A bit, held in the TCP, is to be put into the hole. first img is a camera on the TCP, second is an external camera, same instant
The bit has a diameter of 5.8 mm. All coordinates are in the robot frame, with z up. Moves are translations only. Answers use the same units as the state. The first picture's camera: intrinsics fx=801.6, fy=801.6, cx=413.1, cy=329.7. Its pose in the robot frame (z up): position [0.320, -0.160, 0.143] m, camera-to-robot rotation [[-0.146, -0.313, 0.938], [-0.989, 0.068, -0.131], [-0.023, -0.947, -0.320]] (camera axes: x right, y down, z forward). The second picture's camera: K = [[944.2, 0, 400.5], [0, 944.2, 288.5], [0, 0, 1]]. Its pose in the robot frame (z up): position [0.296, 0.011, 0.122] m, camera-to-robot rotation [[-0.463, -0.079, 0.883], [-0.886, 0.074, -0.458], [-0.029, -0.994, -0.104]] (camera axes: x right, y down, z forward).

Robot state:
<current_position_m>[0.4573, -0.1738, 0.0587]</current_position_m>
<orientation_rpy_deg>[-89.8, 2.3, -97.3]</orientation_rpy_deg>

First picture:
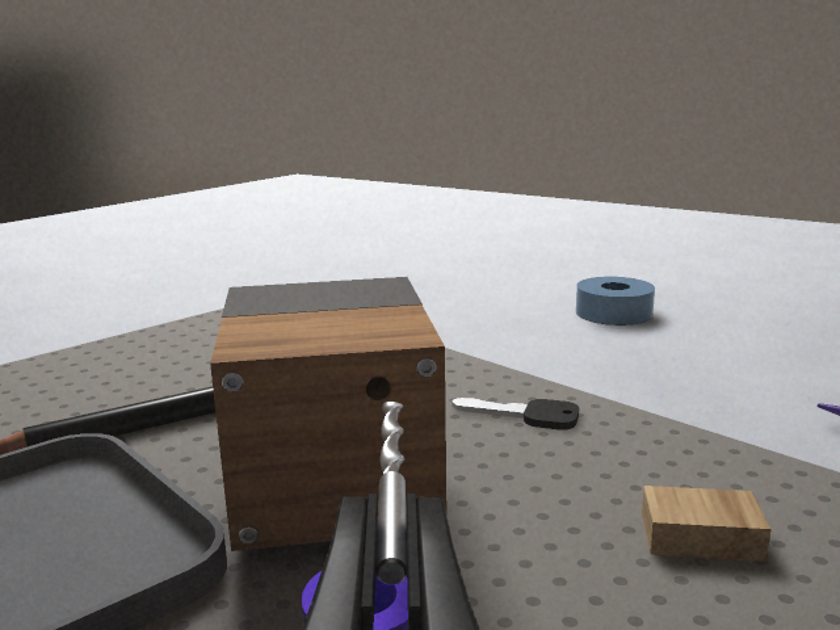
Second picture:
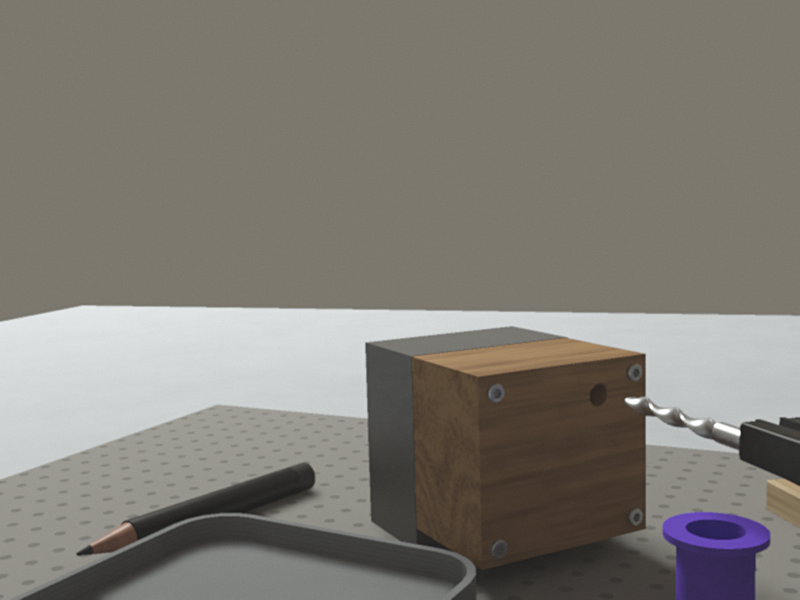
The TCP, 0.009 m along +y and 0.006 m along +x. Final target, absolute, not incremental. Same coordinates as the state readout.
[0.4633, -0.1648, 0.0587]
